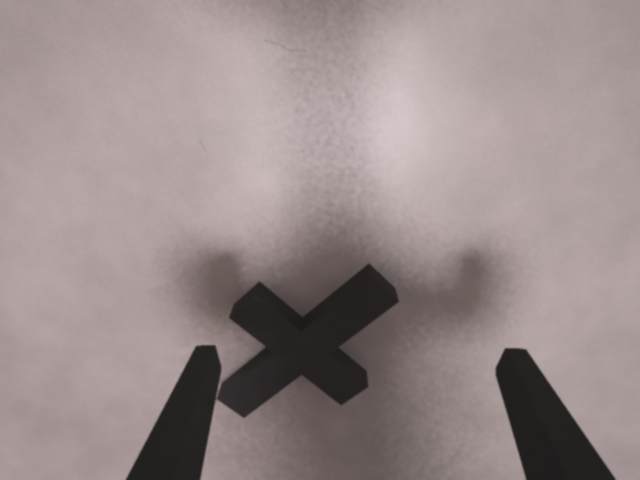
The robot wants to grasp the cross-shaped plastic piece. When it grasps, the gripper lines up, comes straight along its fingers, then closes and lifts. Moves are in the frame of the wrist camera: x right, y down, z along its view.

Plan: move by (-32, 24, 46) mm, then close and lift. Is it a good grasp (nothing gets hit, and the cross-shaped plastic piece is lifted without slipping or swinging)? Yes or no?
No
